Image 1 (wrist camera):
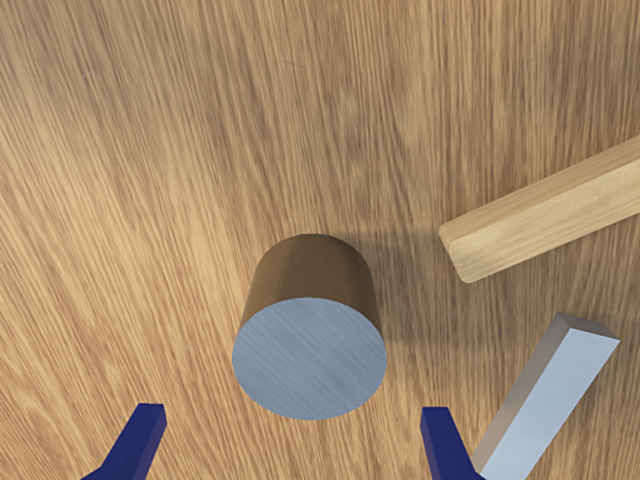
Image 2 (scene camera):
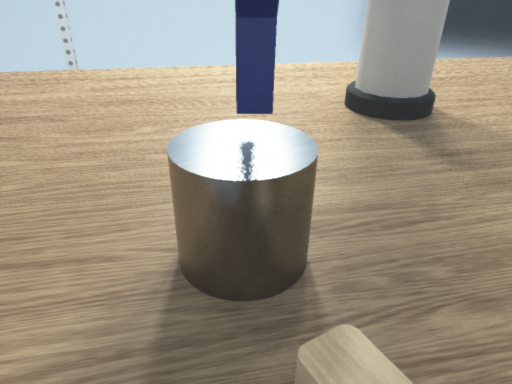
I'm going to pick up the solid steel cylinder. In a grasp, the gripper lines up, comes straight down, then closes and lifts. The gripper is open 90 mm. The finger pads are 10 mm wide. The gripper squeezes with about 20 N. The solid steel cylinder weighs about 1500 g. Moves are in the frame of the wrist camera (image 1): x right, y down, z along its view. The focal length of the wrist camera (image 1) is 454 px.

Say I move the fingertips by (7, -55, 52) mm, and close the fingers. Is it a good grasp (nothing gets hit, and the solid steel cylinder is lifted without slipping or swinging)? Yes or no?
No

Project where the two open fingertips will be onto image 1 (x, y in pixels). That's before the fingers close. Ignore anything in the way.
(218, 254) and (410, 256)
